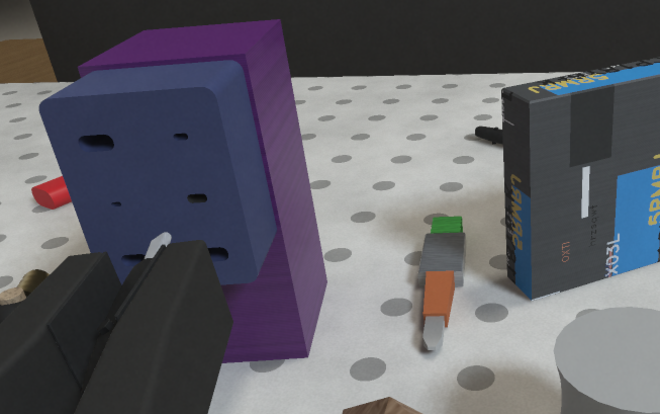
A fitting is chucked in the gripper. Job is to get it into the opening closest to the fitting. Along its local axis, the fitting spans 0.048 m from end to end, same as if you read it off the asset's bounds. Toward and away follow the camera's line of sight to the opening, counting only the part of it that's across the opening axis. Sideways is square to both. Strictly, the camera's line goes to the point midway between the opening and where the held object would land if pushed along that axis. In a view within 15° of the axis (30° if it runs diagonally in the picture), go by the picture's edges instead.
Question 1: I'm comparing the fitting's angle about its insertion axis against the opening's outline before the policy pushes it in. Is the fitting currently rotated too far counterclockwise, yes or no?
Yes.

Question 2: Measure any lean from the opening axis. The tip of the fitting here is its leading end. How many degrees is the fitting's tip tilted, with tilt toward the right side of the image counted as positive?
-8°

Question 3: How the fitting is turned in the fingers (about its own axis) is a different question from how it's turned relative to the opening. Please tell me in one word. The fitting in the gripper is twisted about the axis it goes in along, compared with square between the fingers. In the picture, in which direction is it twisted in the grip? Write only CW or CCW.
CCW

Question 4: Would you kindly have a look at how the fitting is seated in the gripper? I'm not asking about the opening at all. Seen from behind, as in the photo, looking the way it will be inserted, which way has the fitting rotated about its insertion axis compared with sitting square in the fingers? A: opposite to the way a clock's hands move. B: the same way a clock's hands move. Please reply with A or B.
A

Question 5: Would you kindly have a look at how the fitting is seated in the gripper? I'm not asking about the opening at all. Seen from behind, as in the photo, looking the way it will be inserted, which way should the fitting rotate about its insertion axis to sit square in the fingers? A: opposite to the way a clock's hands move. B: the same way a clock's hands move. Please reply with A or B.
B

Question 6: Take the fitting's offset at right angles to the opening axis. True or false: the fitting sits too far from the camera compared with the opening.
False

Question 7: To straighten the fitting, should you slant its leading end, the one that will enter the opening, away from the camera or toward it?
toward
